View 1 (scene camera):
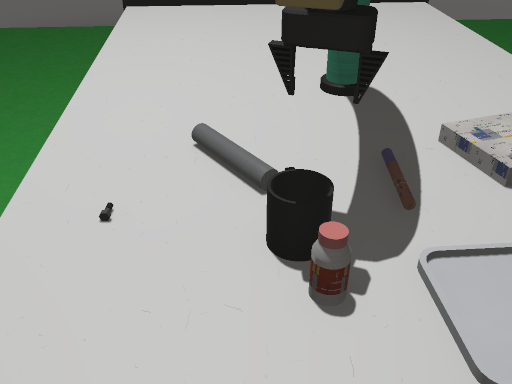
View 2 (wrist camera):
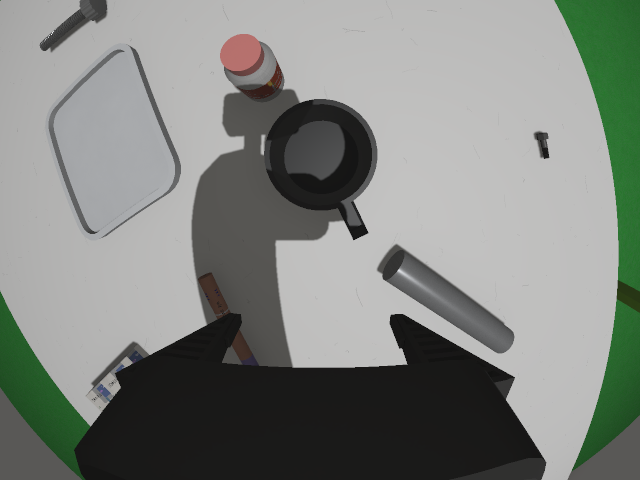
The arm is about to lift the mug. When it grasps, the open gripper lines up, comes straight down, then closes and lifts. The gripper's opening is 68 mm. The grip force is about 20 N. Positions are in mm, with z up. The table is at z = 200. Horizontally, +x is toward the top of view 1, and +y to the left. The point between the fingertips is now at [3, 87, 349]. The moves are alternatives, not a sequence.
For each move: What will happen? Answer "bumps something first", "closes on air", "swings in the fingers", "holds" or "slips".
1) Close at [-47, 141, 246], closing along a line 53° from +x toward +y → holds
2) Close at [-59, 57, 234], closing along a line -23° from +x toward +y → closes on air
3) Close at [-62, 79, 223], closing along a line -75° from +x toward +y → holds
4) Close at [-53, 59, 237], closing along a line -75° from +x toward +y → holds
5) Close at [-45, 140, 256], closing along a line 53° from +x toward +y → holds
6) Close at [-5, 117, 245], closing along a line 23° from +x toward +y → bumps something first
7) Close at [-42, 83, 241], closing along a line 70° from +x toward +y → bumps something first
